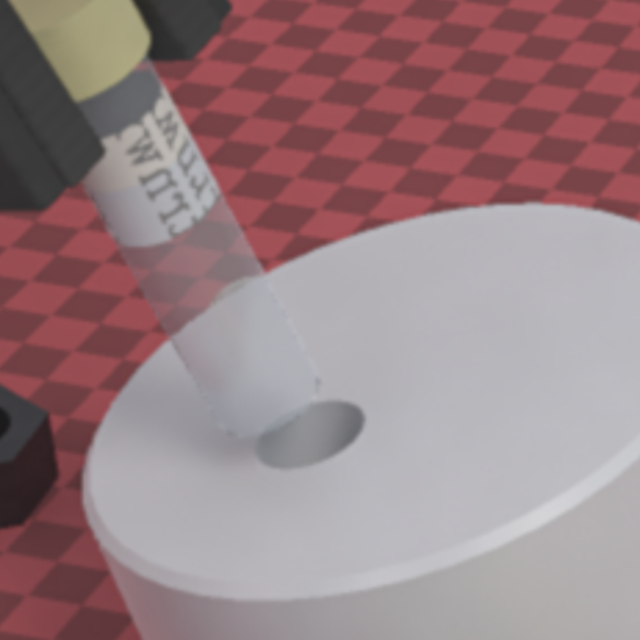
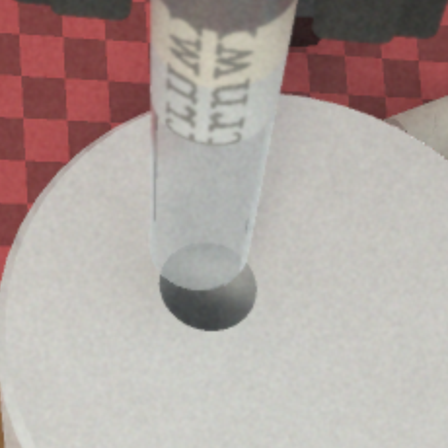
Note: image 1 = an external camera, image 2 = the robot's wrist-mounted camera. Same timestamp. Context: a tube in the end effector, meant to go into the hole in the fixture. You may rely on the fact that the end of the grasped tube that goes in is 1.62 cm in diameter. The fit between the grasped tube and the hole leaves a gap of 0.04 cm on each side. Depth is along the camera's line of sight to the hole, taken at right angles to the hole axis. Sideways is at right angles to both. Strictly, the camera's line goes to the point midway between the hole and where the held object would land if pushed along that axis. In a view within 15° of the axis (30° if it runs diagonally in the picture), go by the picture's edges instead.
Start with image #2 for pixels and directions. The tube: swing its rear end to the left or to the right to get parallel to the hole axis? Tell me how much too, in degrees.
6 degrees right
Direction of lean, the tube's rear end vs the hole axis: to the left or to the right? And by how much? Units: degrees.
6 degrees left
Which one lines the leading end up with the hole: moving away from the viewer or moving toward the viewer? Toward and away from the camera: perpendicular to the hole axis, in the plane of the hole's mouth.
Toward
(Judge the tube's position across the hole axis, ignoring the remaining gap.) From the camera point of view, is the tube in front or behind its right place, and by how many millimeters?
Behind, 1.3 mm
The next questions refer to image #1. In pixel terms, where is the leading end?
(270, 402)
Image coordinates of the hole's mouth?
(310, 434)
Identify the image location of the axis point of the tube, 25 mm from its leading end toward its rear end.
(200, 276)
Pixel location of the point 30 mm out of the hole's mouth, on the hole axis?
(243, 271)
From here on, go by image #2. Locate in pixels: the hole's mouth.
(208, 286)
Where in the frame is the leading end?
(198, 249)
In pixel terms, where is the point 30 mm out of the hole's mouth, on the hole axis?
(243, 185)
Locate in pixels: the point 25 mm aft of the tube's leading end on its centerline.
(208, 154)
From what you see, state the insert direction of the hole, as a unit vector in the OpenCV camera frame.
[-0.12, 0.30, 0.95]
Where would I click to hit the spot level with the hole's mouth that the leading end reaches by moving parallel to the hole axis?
(191, 273)
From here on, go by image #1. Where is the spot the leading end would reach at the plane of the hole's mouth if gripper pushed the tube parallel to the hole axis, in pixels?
(288, 445)
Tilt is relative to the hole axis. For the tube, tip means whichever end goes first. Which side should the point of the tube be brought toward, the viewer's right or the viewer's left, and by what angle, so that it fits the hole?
The viewer's left, 5°
